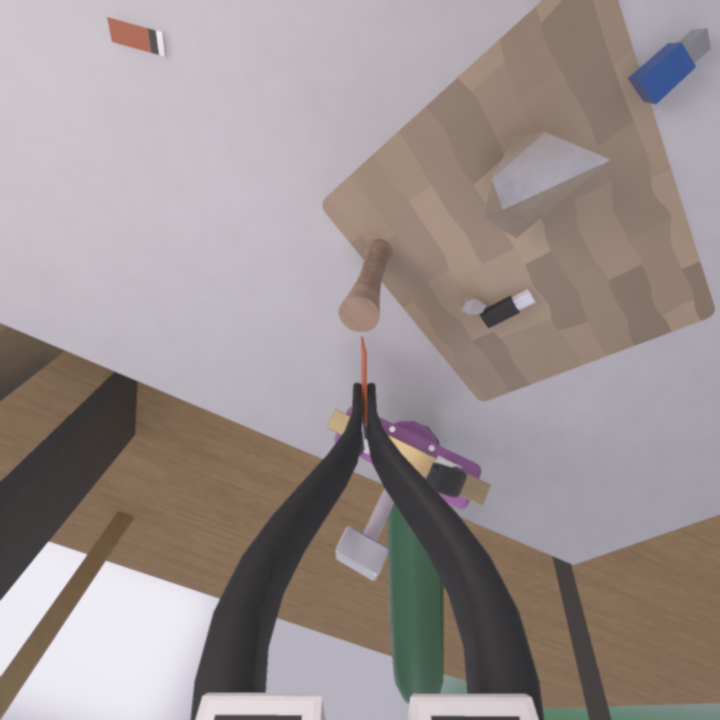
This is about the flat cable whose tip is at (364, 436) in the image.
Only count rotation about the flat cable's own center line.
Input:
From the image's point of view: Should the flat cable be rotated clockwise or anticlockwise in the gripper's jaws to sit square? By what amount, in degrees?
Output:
Clockwise, 5°
